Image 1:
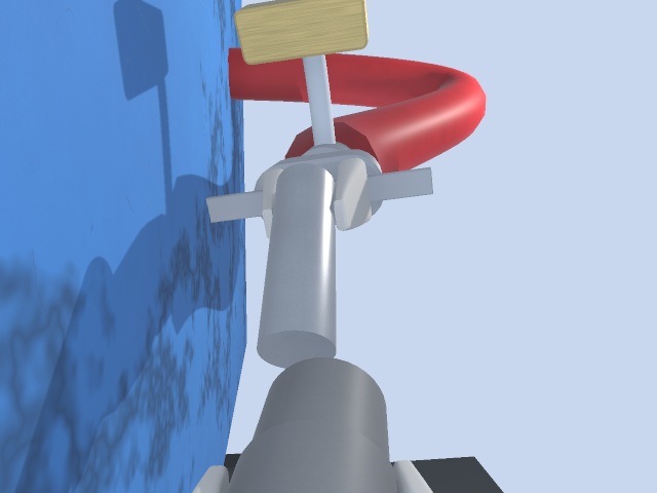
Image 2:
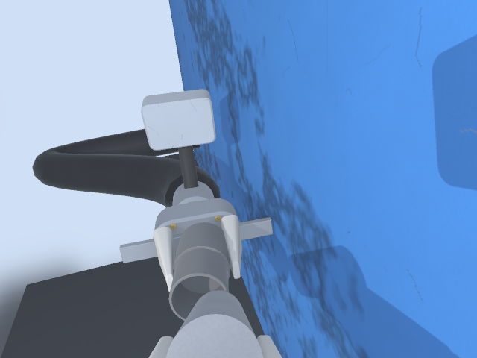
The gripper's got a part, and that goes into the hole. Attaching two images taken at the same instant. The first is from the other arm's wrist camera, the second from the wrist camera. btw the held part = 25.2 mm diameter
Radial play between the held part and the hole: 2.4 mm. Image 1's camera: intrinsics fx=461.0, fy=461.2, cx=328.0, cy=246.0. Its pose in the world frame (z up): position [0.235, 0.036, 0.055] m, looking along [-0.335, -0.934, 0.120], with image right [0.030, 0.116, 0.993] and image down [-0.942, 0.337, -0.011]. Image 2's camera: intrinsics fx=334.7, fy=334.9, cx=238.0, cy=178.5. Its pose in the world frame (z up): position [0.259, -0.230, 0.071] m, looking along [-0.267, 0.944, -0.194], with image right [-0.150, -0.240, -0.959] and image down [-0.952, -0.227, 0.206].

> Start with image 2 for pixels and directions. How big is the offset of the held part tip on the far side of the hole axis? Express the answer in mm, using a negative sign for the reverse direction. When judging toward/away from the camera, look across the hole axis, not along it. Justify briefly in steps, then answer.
Image 2: tip at (217, 317), hole at (199, 299)
Image 1: tip at (296, 351), hole at (325, 409)
Let g be the gap along the axis, d the offset away from image 2's camera, and s the offset to the right in image 2
s ≈ 10.1 mm
In image 2 it looks 7.6 mm out along the axis: 0.6 g + 0.8 d - 0.03 s = 7.6
In image 1 it looks 16.0 mm out along the axis: 0.6 g - 0.76 d - 0.23 s = 16.0
Solving: g = 22.1 mm, d = -6.7 mm
Answer: -6.7

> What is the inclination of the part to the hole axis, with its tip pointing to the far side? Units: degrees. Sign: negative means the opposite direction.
31

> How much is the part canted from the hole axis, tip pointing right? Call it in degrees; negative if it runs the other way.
2
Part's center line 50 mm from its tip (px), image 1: (303, 235)
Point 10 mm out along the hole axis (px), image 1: (328, 388)
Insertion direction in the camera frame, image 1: [-0.08, 0.30, -0.95]
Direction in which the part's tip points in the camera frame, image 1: [0.00, 0.75, -0.66]
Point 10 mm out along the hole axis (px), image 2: (197, 312)
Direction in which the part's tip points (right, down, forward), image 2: [-0.05, 0.24, 0.97]
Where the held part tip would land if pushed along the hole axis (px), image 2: (218, 289)
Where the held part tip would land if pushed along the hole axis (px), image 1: (284, 392)

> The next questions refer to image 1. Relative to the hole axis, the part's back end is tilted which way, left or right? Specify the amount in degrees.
Left, 9°

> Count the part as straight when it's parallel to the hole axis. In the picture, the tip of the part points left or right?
right
